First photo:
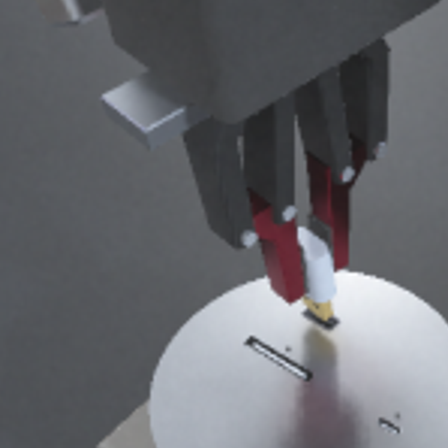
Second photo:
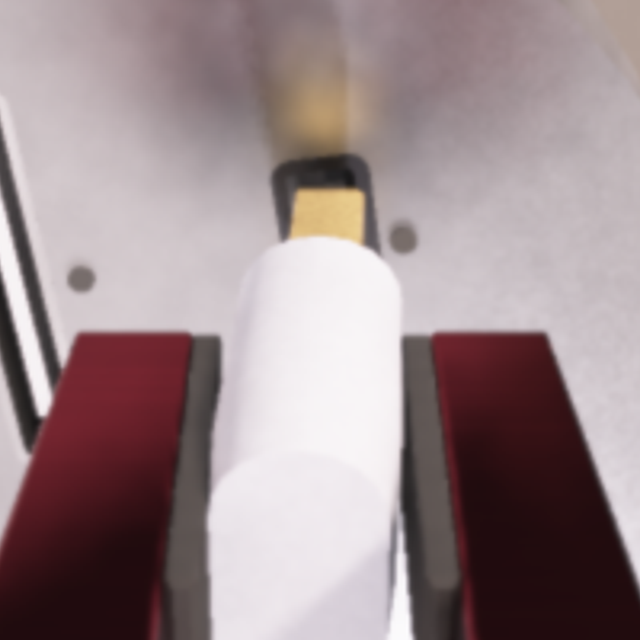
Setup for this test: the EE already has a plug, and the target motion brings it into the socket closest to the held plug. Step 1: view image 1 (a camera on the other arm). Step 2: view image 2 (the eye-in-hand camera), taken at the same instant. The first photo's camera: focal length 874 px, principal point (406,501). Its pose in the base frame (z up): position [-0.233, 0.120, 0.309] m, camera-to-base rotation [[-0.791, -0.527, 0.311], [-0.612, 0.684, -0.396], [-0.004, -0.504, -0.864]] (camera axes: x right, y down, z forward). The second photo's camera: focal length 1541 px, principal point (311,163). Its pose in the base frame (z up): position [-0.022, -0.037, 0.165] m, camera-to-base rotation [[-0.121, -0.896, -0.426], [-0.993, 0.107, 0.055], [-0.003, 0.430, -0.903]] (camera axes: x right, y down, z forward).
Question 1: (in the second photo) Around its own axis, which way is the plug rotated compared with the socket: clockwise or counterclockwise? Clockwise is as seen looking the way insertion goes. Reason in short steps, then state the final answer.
Across its leading end, its midline runs from (297,265) to (362,267)
Matched to the socket, that would run from (297,269) to (362,263)
So it's rolled about 8° clockwise
So: Clockwise
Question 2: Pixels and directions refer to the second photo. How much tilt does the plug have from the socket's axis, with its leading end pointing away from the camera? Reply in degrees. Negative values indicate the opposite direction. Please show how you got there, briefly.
If it were straight, the plug would be seen about 29° from end-on
It's seen about 30° from end-on
Its tail end leans 30 - 29 = 1° away from the camera, so its leading end points toward the camera
So: -1
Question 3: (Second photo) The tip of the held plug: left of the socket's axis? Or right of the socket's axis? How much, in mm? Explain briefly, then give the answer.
Leading end at (329,266), socket at (331,248)
Gap along the axis ≈ 4.2 mm
Pushed straight in, it lands at (329,237)
Its miss has a component of 1.5 px left
Scale that way ≈ 14.03 px/mm
Offset = 1.5 / 14.03 = 0.1 mm
So: Left, 0.1 mm
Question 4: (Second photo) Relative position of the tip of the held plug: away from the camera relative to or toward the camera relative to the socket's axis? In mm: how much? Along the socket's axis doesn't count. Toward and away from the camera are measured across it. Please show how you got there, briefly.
The second photo: leading end at (329,266), socket at (331,248)
The first photo: leading end at (318,308), socket at (320,317)
Let g be the gap along the axis, d the offset away from the second photo's camera, and s the offset to the right in the second photo
s ≈ -0.1 mm
In the second photo it looks 1.3 mm out along the axis: 0.48 g + 0.88 d = 1.3
In the first photo it looks 3.3 mm out along the axis: 0.67 g - 0.58 d + 0.45 s = 3.3
Solving: g = 4.3 mm, d = -0.8 mm
So: Toward, 0.8 mm
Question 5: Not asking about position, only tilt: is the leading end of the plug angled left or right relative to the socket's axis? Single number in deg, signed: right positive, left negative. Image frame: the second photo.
3
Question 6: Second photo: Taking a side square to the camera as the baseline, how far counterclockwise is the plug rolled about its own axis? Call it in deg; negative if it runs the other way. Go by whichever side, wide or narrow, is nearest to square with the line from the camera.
4
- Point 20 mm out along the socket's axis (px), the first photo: (315,277)
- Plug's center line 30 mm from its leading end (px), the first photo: (306,248)
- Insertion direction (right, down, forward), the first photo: [0.00, 0.50, 0.86]
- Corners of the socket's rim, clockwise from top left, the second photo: (285,175), (353,167), (374,317), (309,325)
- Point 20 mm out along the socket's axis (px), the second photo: (333,408)
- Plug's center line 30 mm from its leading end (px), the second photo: (302,558)
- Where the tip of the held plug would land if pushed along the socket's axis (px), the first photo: (319,316)
